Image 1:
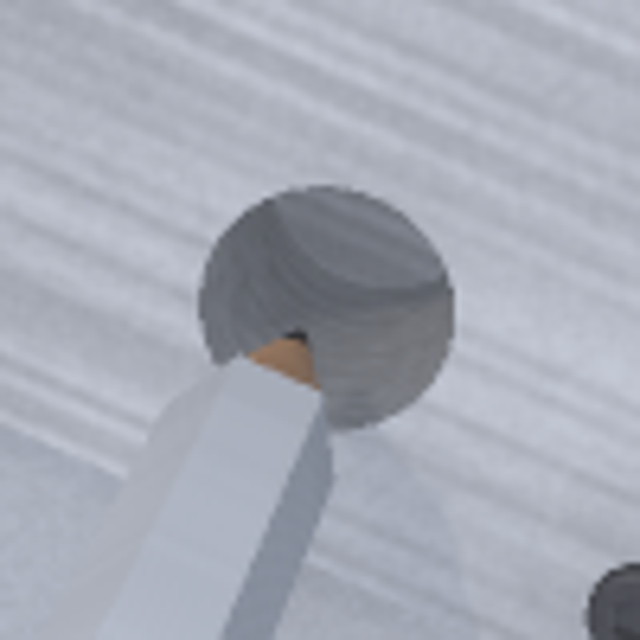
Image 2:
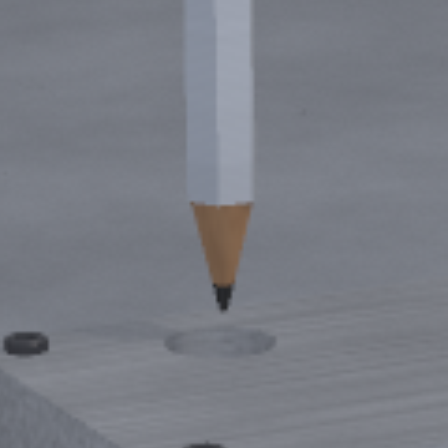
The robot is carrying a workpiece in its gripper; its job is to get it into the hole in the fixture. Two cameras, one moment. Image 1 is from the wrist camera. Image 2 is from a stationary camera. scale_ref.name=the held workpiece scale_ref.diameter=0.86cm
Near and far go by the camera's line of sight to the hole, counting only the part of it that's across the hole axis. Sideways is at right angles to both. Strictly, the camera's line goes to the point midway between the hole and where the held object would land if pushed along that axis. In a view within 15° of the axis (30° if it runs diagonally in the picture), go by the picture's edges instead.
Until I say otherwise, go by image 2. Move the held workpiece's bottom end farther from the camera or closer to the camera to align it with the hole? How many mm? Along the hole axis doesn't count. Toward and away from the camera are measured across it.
1 mm closer

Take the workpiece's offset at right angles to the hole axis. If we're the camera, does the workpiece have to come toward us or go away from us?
toward us

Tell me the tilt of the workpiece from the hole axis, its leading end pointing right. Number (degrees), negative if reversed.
0

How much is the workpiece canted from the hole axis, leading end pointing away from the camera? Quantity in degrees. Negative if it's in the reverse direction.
0
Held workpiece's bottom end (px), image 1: x=298, y=338
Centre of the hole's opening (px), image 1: x=326, y=311
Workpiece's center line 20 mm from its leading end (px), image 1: x=224, y=498
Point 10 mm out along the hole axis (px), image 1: x=293, y=383
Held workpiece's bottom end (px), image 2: x=223, y=310
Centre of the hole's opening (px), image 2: x=220, y=342
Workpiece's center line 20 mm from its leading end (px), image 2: x=220, y=141
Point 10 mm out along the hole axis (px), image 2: x=219, y=259
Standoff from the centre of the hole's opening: 4 mm
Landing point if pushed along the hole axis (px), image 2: x=224, y=341
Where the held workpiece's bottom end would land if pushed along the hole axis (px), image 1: x=310, y=312

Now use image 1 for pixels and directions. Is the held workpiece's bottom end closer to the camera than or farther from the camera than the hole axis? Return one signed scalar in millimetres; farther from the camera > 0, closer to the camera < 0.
0
